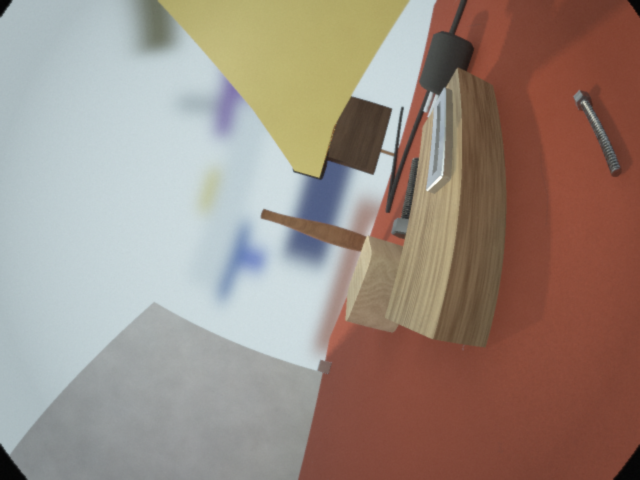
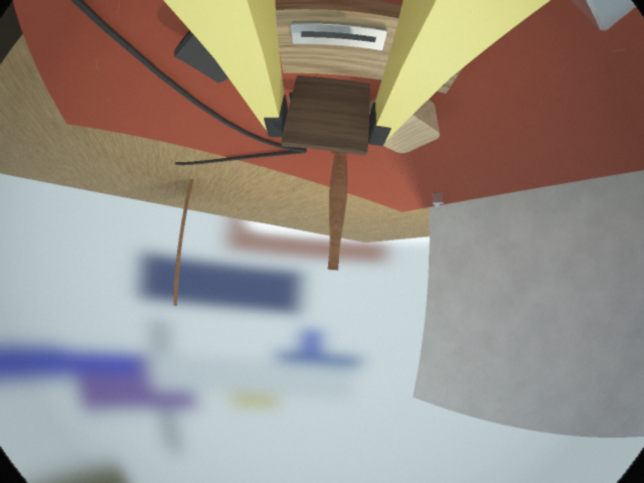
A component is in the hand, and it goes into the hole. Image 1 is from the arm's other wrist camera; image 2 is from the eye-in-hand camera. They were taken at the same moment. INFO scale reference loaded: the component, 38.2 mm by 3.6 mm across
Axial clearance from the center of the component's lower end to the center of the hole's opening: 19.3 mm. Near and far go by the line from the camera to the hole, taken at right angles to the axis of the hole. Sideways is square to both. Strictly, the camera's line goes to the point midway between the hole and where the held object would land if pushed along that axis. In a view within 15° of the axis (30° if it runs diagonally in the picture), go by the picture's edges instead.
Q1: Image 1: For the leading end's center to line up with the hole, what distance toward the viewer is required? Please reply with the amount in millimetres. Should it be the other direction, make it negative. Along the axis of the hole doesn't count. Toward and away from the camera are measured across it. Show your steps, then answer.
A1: Image 1: leading end at (384, 139), hole at (437, 133)
Image 2: leading end at (333, 80), hole at (338, 35)
Let g be the gap along the axis, d the offset away from image 1's camera, and s the offset downward in image 1
s ≈ 10.3 mm
In image 1 it looks 22.1 mm out along the axis: 0.96 g + 0.28 d - 0.01 s = 22.1
In image 2 it looks -0.9 mm across the axis (right is positive): -0.65 d + 0.76 s = -0.9
Solving: g = 19.2 mm, d = 13.4 mm
So: 13.4

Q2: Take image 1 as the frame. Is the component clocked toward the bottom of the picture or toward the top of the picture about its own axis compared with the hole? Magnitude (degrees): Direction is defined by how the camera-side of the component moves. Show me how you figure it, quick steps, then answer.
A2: Across its leading end, its midline runs from (374, 173) to (391, 110)
Matched to the hole, that would run from (374, 173) to (391, 111)
So it's rolled about 1° toward the bottom of the picture
So: Down, 1°

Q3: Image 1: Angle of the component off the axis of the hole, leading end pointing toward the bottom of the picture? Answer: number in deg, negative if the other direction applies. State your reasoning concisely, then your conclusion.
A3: Leading end at (384, 139)
20 mm back along its center line: (342, 126)
If it were straight, that would be at (342, 126)
The difference has a component of 0.8 px toward the top of the picture
At about 2.11 px/mm, that's 0.8 / 2.11 = 0.4 mm
Its tail end leans asin(0.4 / 20) = 1° that way, so its leading end points toward the bottom of the picture
So: 1

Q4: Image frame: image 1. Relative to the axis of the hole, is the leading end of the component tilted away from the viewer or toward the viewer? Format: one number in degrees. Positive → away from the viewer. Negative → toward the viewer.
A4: -2

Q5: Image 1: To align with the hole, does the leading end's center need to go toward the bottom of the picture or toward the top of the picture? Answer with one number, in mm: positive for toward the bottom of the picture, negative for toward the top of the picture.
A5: -10.3

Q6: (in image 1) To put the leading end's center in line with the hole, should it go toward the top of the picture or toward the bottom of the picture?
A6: Up
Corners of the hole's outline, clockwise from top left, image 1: (440, 99), (436, 170), (432, 175), (437, 105)
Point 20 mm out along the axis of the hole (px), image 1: (391, 117)
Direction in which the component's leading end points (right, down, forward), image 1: [0.94, 0.32, -0.09]
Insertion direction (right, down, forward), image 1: [0.96, 0.29, -0.06]
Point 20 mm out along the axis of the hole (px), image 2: (336, 57)
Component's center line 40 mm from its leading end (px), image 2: (324, 143)
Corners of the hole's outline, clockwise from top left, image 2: (300, 31), (376, 36), (375, 42), (300, 37)
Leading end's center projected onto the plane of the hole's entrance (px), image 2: (335, 58)
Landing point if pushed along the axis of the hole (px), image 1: (423, 152)

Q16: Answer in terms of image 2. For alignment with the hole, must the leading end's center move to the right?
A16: Yes
